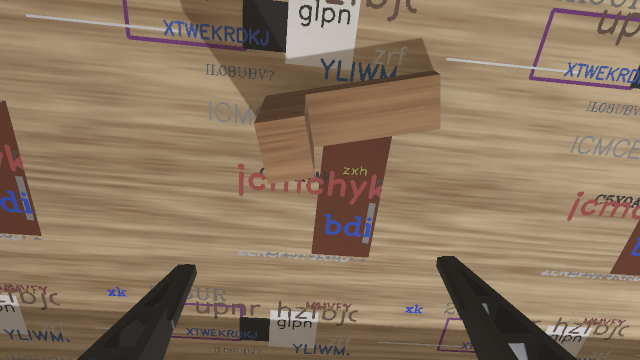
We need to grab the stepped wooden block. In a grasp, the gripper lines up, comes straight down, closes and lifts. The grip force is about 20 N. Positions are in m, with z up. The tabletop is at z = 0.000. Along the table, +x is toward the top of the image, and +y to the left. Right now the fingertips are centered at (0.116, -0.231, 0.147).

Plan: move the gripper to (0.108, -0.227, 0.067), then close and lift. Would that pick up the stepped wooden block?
No
